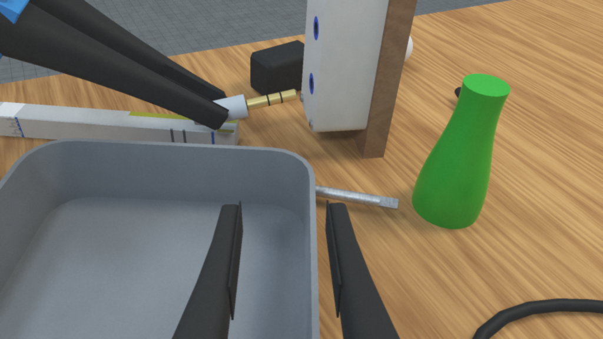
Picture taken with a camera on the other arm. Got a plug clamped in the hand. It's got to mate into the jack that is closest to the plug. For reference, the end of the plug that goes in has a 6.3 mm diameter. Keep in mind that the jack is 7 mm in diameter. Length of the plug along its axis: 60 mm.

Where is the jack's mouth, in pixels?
[311, 83]

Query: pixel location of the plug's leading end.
[296, 94]

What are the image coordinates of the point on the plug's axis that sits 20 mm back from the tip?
[263, 101]

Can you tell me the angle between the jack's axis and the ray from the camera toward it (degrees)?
77.9°

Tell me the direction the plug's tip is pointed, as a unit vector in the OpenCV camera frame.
[0.97, -0.24, 0.10]

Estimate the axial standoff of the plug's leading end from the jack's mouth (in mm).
9 mm

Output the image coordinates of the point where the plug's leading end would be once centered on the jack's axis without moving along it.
[296, 84]

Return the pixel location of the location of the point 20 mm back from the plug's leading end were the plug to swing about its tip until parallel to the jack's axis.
[262, 95]

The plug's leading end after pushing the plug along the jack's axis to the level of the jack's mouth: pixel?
[311, 93]

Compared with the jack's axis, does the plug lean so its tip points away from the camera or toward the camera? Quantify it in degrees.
Toward, 2.6°

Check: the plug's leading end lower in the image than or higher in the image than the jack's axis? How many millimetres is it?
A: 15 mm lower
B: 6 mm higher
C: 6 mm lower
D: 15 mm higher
C

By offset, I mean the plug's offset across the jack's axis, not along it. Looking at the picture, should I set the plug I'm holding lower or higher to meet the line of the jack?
higher

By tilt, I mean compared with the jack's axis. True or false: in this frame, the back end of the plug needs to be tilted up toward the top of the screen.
True

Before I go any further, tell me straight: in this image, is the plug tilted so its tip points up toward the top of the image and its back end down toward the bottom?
Yes
